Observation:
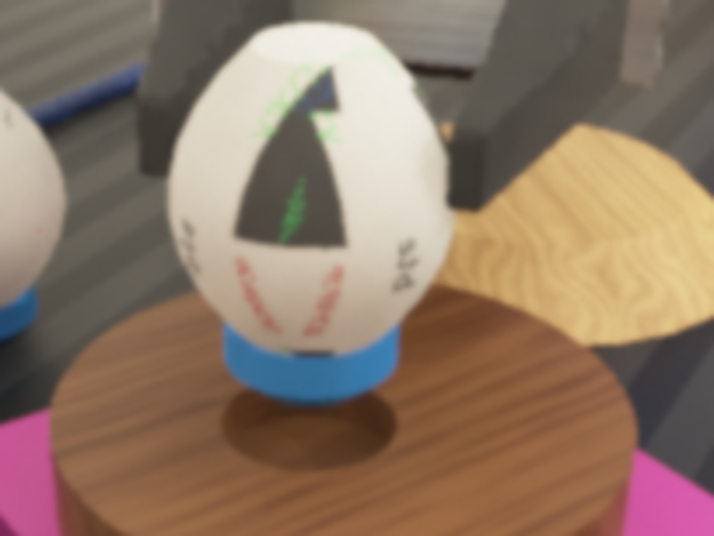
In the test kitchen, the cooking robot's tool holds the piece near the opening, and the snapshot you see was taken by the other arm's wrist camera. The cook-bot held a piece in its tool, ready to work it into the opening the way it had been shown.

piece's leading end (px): [310, 380]
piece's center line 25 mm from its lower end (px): [312, 239]
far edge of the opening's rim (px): [309, 376]
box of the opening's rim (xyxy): [221, 376, 397, 471]
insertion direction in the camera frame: [-0.02, 0.87, 0.49]
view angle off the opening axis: 57°
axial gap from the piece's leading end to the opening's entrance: 8.8 mm
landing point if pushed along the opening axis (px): [309, 426]
